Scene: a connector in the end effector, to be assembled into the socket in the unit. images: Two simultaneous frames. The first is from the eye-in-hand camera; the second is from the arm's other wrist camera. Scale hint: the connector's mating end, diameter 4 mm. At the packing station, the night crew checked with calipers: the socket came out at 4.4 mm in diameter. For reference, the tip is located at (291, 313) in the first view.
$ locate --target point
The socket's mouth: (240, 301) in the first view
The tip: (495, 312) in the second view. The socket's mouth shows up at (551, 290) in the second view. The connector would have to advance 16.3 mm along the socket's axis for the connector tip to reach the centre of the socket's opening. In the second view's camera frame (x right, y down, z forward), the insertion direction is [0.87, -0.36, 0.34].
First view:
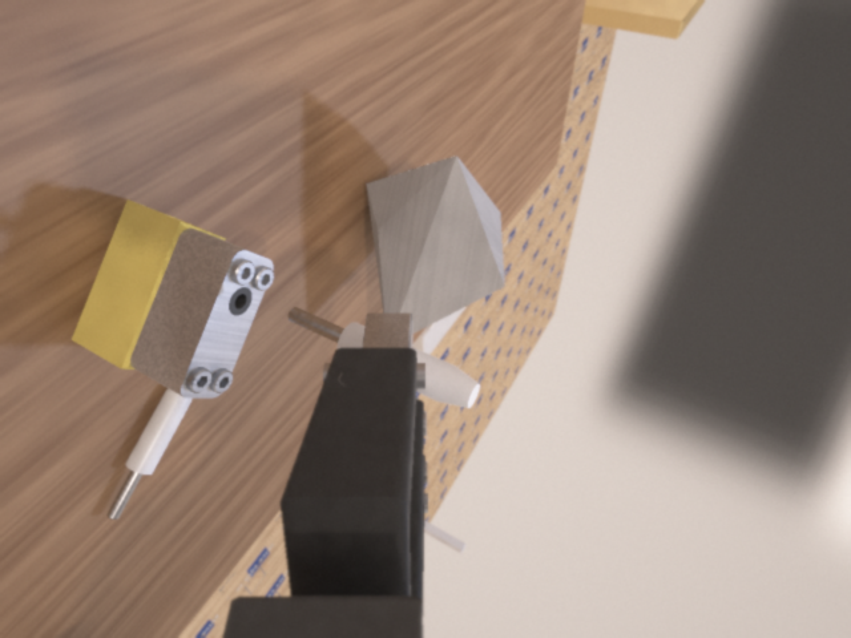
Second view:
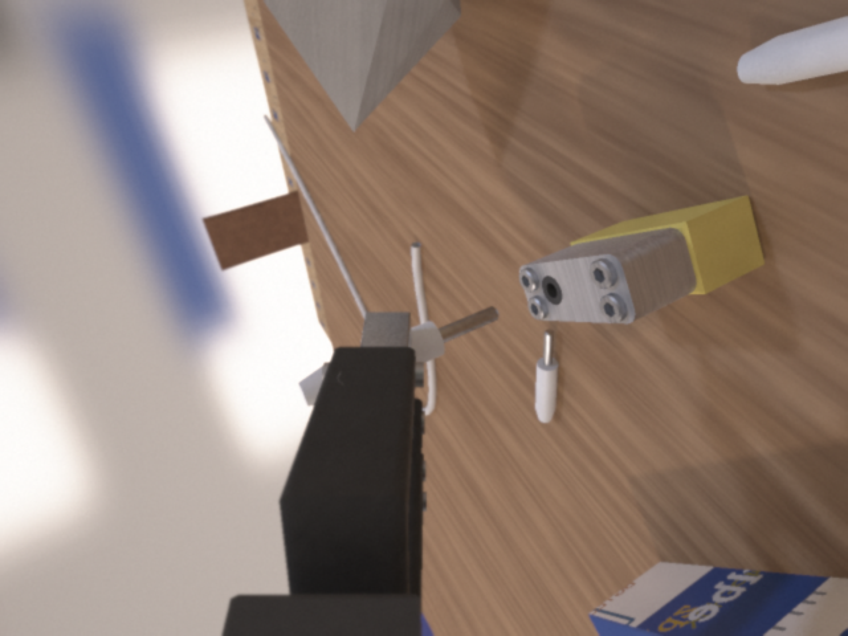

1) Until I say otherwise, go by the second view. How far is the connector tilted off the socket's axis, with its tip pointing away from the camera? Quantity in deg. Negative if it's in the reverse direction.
0

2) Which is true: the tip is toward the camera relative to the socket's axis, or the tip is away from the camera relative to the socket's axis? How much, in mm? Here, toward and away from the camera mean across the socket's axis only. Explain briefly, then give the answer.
The second view: tip at (495, 312), socket at (551, 290)
The first view: tip at (291, 313), socket at (240, 301)
Let g be the gap along the axis, d the offset away from the second view's camera, and s the offset downward in the second view
s ≈ -0.6 mm
In the second view it looks 15.2 mm out along the axis: 0.84 g + 0.54 d = 15.2
In the first view it looks -2.7 mm across the axis (down is positive): -0.94 d + 0.34 s = -2.7
Solving: g = 16.4 mm, d = 2.7 mm
So: away, 2.7 mm
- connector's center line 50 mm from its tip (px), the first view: (464, 391)
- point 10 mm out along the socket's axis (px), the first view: (268, 314)
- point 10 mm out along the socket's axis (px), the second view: (521, 303)
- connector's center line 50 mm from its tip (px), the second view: (312, 390)
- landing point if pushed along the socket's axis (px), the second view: (545, 290)
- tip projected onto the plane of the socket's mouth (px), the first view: (244, 291)
